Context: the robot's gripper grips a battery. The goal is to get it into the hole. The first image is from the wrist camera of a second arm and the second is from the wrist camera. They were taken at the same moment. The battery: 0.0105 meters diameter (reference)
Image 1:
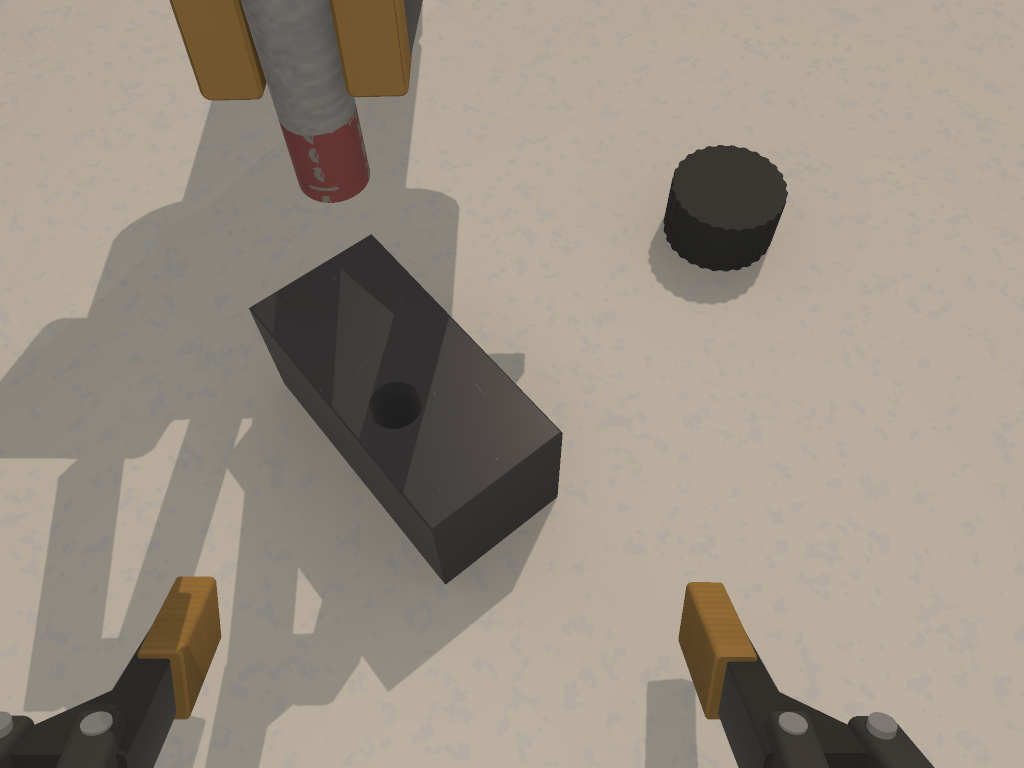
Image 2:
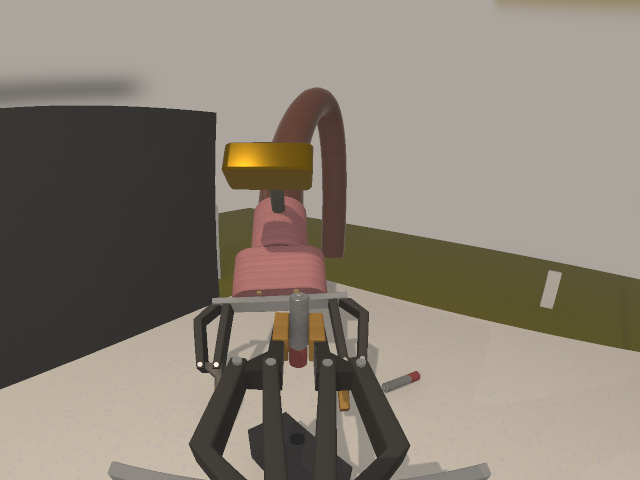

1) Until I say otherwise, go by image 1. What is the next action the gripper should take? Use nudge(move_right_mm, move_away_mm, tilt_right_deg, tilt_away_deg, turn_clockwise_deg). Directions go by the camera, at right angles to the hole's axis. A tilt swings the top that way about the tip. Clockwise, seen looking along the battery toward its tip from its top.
nudge(0.1, 0.1, 0, 0, 0)
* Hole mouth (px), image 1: (395, 405)
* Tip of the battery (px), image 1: (334, 177)
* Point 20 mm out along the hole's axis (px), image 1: (382, 355)
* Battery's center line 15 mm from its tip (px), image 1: (313, 96)
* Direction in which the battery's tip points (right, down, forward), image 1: [0.01, 0.51, 0.86]
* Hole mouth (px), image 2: (297, 438)
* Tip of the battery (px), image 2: (298, 363)
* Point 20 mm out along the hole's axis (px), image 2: (297, 420)
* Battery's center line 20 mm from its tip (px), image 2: (298, 334)
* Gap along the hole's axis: 69 mm
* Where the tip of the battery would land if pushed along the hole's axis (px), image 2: (297, 438)
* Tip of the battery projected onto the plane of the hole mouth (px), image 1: (395, 405)
